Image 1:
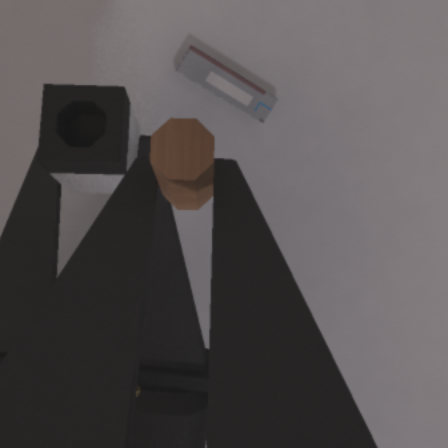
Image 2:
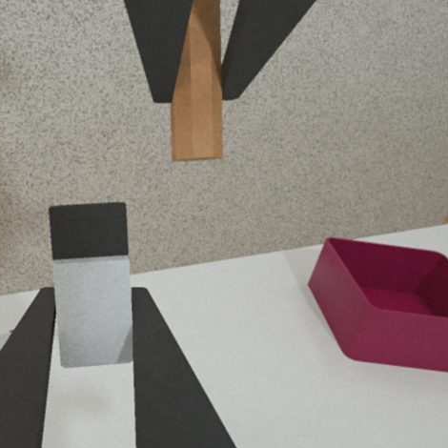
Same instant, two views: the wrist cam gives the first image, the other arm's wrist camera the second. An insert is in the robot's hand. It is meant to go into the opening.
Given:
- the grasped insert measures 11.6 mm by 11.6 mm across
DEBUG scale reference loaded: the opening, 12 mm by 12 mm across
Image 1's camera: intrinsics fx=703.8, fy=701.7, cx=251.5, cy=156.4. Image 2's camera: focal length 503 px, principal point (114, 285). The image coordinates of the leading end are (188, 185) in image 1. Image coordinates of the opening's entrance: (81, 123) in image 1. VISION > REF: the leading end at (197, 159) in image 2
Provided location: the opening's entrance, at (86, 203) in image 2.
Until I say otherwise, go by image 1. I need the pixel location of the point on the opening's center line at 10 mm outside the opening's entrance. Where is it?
(73, 111)
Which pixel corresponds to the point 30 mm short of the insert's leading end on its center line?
(183, 155)
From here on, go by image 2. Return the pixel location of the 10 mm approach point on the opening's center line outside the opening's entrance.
(83, 167)
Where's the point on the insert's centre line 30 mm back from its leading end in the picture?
(193, 28)
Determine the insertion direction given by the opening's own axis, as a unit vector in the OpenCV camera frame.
[0.06, 0.98, 0.17]
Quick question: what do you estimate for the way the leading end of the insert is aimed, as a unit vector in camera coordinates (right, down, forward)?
[0.06, 0.98, 0.17]
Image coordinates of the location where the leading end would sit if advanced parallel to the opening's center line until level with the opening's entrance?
(198, 198)
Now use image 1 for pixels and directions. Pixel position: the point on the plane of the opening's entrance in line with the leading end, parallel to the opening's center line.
(189, 192)
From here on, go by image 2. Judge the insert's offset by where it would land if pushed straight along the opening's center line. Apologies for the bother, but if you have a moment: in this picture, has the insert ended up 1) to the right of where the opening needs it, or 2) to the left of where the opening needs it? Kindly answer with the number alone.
1
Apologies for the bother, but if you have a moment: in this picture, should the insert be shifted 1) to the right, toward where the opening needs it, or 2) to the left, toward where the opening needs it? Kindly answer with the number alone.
2
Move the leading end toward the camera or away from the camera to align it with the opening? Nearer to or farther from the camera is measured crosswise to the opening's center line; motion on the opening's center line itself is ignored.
Away
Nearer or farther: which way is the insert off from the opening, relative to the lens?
Nearer
